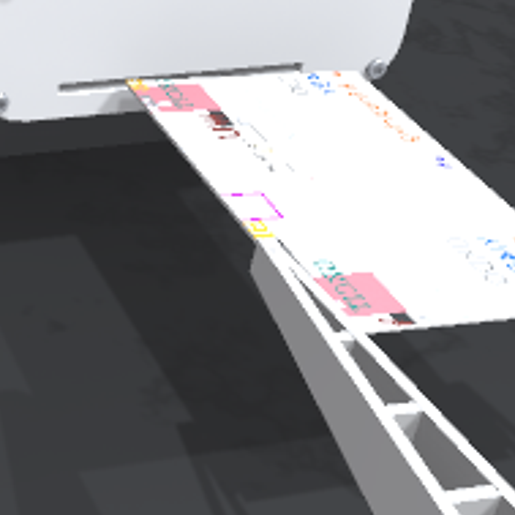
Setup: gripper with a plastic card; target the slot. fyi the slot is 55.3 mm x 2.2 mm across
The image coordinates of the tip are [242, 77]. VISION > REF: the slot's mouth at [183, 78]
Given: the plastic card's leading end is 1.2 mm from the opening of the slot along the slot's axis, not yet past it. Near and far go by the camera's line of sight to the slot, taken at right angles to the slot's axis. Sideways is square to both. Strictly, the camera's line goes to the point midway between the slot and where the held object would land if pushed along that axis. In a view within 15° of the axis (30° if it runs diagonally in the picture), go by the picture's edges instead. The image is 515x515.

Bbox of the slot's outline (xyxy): [59, 64, 301, 94]
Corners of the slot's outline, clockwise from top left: [60, 85], [301, 64], [299, 73], [59, 94]
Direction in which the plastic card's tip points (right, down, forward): [-0.26, -0.52, 0.81]
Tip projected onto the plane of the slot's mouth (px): [240, 74]
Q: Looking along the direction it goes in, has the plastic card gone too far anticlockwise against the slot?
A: No
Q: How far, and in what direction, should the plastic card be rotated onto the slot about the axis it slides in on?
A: 3 degrees counterclockwise
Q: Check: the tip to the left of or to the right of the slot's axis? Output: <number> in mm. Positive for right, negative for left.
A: +9
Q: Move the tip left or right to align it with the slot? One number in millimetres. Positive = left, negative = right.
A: +9
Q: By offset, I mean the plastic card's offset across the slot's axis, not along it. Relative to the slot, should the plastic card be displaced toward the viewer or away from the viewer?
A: Toward the viewer
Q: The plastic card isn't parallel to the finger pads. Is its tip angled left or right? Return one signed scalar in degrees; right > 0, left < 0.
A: 0
